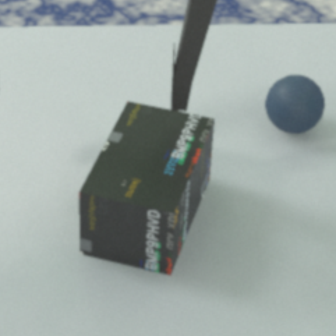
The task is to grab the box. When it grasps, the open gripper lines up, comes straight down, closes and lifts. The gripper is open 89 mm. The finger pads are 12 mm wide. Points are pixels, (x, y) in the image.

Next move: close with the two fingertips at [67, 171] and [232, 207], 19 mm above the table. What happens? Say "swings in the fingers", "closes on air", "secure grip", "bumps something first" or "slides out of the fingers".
secure grip
